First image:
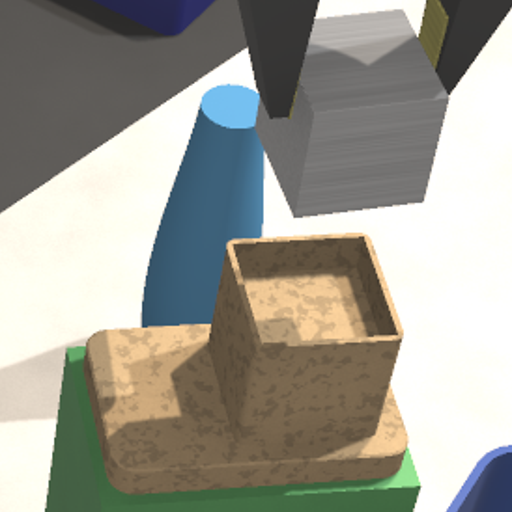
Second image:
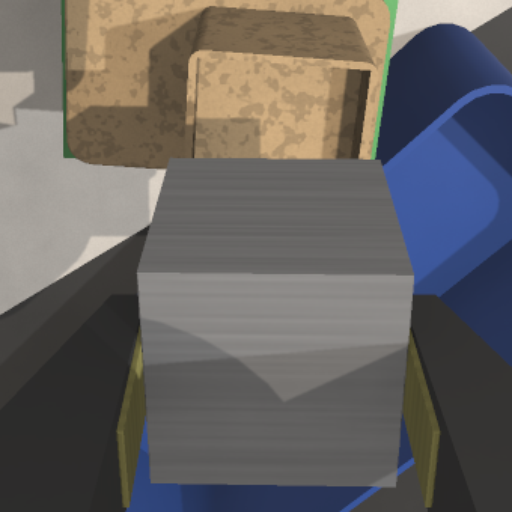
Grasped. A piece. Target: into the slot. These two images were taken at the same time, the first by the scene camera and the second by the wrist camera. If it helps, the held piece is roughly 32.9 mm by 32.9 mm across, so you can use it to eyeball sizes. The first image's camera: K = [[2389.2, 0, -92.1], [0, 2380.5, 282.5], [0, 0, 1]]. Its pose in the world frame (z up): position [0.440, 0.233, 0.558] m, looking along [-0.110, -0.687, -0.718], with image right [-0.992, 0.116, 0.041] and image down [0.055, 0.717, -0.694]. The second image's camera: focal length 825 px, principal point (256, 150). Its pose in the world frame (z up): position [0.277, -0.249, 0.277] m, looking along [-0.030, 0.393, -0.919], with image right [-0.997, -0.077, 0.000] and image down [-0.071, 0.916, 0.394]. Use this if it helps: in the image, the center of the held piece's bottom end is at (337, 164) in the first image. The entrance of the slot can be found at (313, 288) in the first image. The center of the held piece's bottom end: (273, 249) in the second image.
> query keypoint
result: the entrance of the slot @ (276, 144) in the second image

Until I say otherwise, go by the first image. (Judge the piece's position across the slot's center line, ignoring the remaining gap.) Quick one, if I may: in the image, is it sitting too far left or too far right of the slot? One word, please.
left

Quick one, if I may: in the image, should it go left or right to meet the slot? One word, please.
right

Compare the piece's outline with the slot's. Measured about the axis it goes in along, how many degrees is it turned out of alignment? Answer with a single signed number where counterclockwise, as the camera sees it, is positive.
+4.4 degrees

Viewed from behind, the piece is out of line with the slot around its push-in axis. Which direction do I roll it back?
Clockwise

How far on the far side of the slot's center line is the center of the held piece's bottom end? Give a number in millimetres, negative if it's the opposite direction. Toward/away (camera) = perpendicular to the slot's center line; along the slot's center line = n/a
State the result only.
-0.8

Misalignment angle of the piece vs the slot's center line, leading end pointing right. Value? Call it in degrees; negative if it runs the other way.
1.0
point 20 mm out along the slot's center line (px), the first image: (326, 234)
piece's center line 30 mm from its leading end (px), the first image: (356, 73)
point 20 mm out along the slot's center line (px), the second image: (279, 184)
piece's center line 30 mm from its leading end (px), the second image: (273, 365)
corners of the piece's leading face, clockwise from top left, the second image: (169, 157), (380, 158), (368, 334), (177, 332)
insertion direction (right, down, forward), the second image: [0.00, -0.39, 0.92]
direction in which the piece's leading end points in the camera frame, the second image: [0.02, -0.39, 0.92]
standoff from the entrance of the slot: 44.5 mm
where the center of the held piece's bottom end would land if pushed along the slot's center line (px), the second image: (269, 144)
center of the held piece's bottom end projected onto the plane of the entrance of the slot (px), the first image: (308, 289)
